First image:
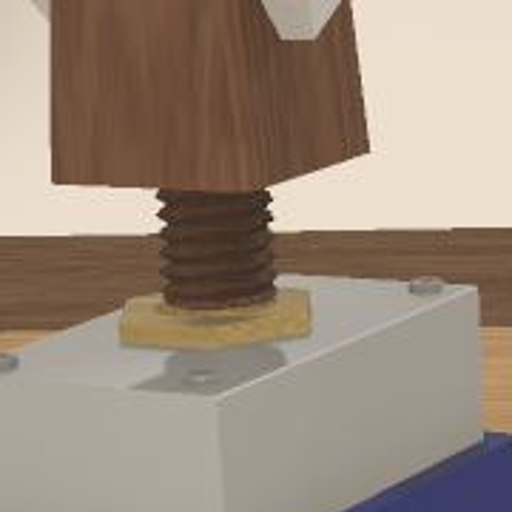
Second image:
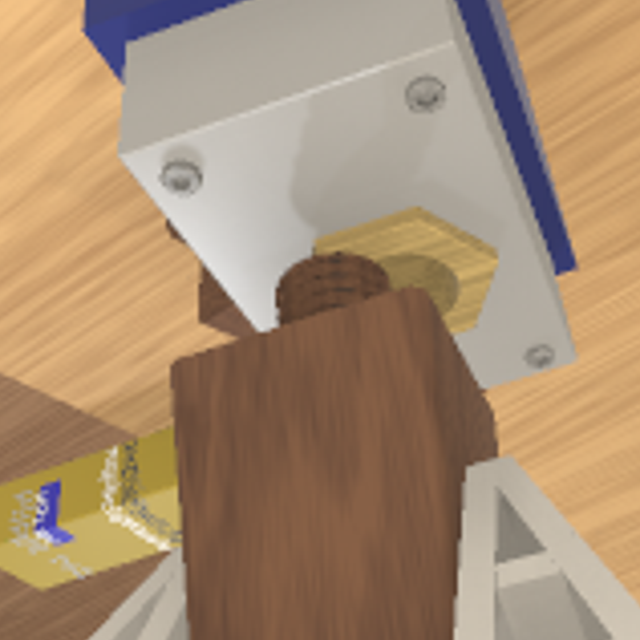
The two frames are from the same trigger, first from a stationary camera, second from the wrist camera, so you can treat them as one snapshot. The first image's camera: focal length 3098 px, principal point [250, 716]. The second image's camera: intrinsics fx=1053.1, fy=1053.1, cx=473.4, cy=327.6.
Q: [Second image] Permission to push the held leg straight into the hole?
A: No. Shift the held leg 9.0 mm right and 6.5 mm away from the camera. Then slide it straight in.
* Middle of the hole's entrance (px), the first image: [215, 304]
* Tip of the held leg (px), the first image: [220, 298]
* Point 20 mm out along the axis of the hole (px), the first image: [205, 158]
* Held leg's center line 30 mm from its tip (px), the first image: [205, 71]
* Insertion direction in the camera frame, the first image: [0.06, 0.94, 0.33]
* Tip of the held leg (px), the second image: [333, 288]
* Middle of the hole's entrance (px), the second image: [400, 294]
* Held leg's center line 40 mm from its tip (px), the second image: [358, 558]
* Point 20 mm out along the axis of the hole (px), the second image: [416, 410]
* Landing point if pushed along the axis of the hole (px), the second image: [332, 272]
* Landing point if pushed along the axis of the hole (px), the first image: [222, 320]

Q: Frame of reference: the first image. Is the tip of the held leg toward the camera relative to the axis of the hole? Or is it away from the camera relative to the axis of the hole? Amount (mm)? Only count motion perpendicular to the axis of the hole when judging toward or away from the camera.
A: Toward, 11.1 mm
